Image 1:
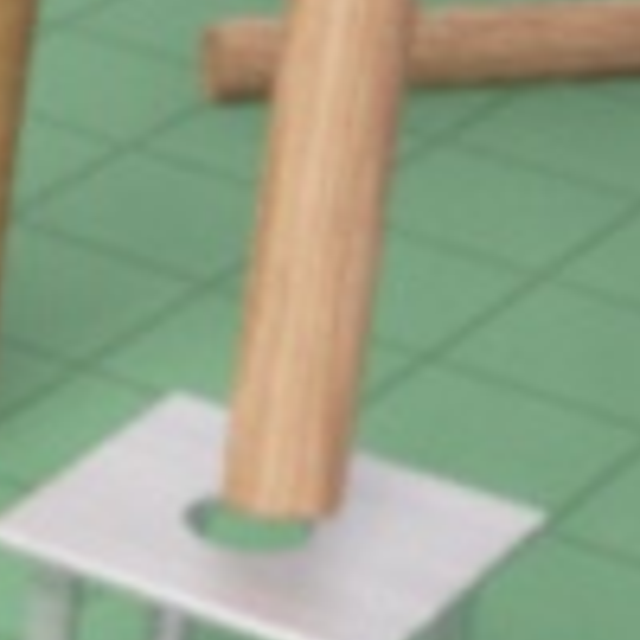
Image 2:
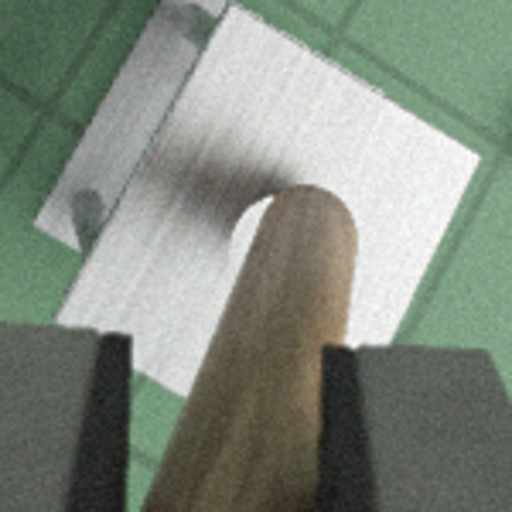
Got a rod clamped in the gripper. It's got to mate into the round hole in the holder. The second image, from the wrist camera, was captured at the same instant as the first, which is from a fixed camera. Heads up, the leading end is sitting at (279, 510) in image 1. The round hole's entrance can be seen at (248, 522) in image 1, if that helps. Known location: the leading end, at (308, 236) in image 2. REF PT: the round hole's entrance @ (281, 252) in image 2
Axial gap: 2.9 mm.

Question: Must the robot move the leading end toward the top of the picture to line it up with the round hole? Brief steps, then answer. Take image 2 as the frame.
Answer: Leading end at (308, 236), round hole at (281, 252)
Gap along the axis ≈ 2.9 mm
Pushed straight in, it lands at (302, 229)
Its miss has a component of 21.9 px toward the top of the picture
Scale that way ≈ 9.07 px/mm
Offset = 21.9 / 9.07 = 2.4 mm
Final answer: No
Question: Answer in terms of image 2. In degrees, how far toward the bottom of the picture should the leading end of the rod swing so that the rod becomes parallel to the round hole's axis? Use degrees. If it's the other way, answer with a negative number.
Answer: -1
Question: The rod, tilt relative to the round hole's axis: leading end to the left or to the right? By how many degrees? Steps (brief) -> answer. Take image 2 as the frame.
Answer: Leading end at (308, 236)
50 mm back along its center line: (261, 411)
If it were straight, that would be at (471, 426)
The difference has a component of 199.3 px to the left
At about 12.13 px/mm, that's 199.3 / 12.13 = 16.4 mm
Its tail end leans asin(16.4 / 50) = 19° that way, so its leading end points to the right
Final answer: Right, 19°
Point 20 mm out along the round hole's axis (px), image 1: (278, 330)
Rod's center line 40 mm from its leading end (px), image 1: (341, 74)
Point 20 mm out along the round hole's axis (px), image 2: (327, 313)
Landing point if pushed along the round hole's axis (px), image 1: (275, 537)
